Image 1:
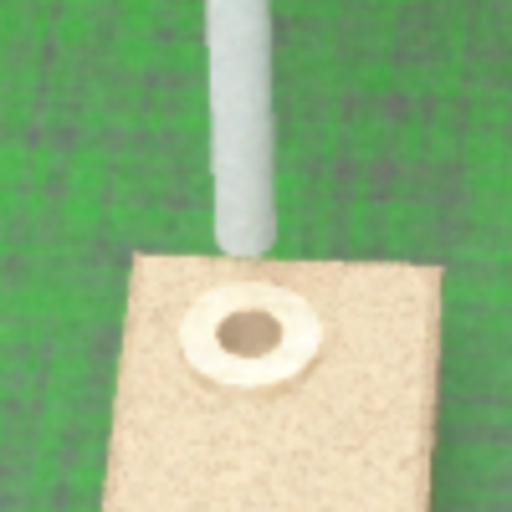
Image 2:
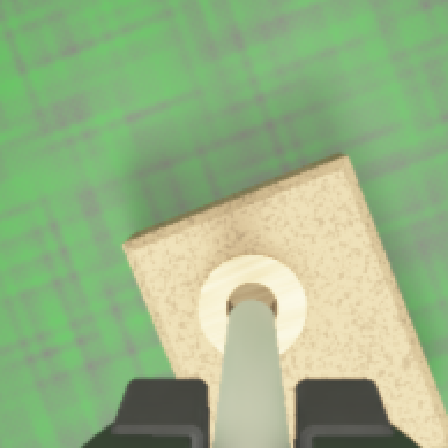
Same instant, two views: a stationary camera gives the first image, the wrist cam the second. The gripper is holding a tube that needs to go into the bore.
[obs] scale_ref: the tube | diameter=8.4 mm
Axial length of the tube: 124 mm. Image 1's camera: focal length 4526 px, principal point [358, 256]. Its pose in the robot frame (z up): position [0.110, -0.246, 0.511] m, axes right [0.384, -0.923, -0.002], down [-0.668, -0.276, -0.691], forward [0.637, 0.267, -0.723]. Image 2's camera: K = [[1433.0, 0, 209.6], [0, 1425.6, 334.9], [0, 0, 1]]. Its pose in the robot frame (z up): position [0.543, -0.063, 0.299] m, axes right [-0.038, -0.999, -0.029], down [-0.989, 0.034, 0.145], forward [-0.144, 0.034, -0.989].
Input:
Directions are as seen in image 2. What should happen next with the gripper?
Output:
It's lined up and straight, so push it straight in.

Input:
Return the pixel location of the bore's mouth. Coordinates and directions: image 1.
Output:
[250, 333]

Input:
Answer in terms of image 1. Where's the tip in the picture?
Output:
[246, 235]

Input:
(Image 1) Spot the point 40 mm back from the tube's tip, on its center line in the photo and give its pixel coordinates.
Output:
[239, 28]

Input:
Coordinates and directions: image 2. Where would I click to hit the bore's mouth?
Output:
[252, 308]

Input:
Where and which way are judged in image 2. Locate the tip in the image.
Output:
[251, 323]

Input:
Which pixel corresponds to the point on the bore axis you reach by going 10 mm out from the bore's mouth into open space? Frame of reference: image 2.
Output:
[252, 315]

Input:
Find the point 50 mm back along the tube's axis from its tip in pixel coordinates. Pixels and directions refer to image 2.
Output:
[251, 375]

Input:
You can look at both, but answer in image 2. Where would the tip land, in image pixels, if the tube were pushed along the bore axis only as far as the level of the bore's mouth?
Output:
[251, 309]

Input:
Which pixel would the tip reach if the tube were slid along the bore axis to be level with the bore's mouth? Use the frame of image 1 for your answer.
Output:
[248, 333]
